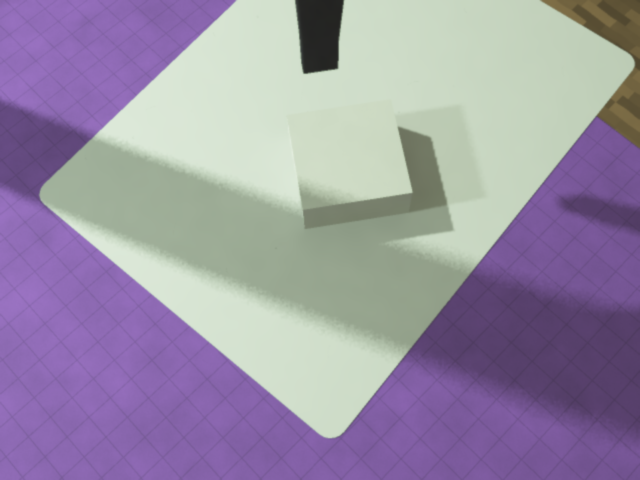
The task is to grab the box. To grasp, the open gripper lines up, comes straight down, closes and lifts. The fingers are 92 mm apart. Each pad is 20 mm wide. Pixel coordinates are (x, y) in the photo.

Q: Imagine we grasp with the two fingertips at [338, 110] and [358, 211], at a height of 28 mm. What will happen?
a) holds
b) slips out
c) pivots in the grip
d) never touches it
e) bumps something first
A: a
